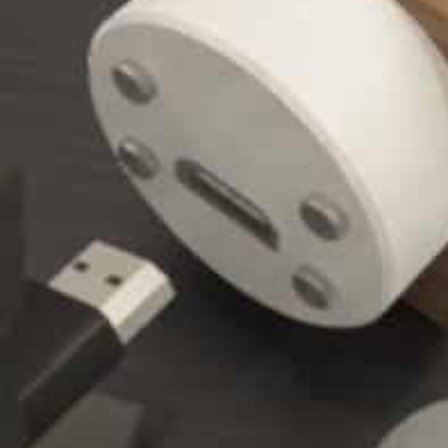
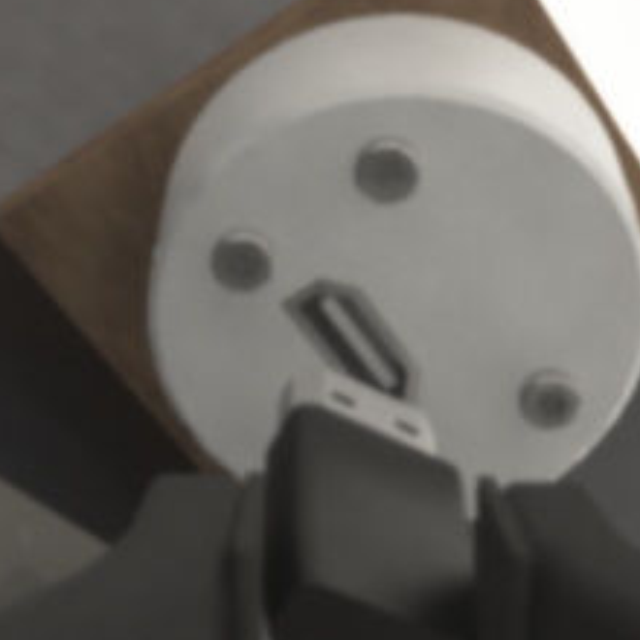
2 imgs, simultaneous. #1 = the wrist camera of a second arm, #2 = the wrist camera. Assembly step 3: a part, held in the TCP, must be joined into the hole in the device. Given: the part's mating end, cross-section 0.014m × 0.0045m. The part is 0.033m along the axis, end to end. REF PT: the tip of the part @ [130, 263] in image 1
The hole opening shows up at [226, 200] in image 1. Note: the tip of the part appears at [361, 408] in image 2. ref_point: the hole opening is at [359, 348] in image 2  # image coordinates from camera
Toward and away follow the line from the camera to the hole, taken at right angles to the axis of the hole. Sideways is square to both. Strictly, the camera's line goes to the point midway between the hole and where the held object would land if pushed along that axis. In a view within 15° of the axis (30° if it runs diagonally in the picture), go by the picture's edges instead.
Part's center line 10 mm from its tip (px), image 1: [70, 320]
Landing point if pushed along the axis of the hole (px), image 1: [214, 185]
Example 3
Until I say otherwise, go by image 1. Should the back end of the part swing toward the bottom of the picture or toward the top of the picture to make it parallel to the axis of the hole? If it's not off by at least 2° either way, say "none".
none
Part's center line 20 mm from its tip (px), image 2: [367, 541]
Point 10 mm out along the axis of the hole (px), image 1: [171, 252]
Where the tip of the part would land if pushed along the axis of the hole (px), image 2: [359, 326]
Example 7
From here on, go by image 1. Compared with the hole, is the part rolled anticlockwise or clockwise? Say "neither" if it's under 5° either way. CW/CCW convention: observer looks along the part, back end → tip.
Anticlockwise
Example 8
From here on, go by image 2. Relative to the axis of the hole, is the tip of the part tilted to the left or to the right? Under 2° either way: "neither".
neither
